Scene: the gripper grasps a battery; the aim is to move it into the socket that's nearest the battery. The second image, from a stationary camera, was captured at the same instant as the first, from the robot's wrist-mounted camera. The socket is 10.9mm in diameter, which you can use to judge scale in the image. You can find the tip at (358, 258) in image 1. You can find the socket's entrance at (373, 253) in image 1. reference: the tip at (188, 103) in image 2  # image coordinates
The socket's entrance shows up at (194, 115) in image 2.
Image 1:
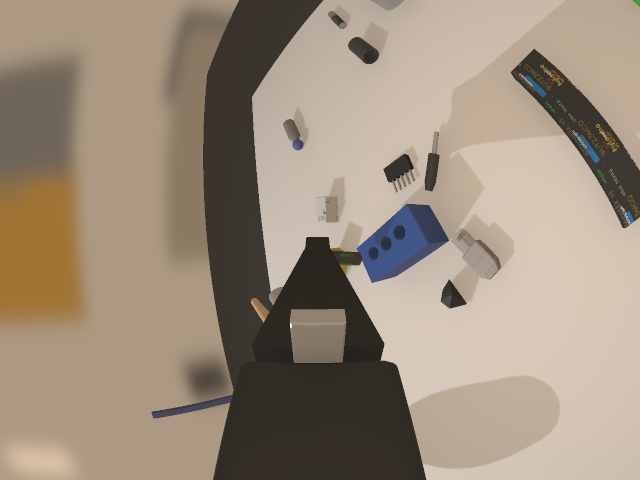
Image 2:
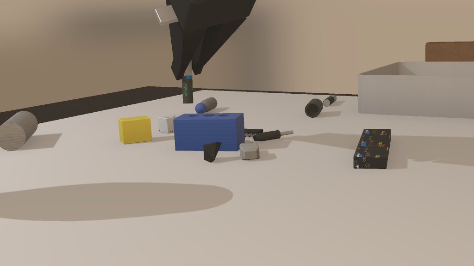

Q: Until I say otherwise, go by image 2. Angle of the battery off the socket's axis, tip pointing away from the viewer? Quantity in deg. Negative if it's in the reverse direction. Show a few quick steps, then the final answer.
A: If it were straight, the battery would be seen about 82° from end-on
It's seen about 93° from end-on
Its tail end leans 93 - 82 = 11° away from the viewer, so its tip points toward the viewer
Final answer: -11
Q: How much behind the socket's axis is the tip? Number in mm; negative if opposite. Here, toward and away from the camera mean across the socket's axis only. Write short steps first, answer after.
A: Image 2: tip at (188, 103), socket at (194, 115)
Image 1: tip at (358, 258), socket at (373, 253)
Let g be the gap along the axis, d the offset away from image 2's camera, and s the offset to the right in image 2
s ≈ -5.3 mm
In image 2 it looks 12.6 mm out along the axis: 0.99 g + 0.16 d = 12.6
In image 1 it looks 2.7 mm across the axis (down is positive): -0.75 d - 0.66 s = 2.7
Solving: g = 12.6 mm, d = 1.1 mm
Final answer: 1.1
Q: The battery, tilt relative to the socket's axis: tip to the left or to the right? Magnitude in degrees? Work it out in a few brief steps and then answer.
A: Tip at (188, 103)
30 mm back along its center line: (186, 73)
If it were straight, that would be at (186, 73)
The difference has a component of 0.8 px to the right
At about 1.0 px/mm, that's 0.8 / 1.0 = 0.8 mm
Its tail end leans asin(0.8 / 30) = 2° that way, so its tip points to the left
Final answer: 2° left
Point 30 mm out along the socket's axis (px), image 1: (344, 257)
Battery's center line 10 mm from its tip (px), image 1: (347, 258)
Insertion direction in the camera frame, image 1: [0.82, -0.07, 0.57]
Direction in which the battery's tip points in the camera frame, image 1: [0.89, 0.08, 0.46]
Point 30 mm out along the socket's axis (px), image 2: (192, 86)
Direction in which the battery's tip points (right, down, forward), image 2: [0.04, 1.00, 0.00]
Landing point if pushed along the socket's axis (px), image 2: (188, 115)
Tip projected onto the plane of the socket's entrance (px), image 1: (369, 257)
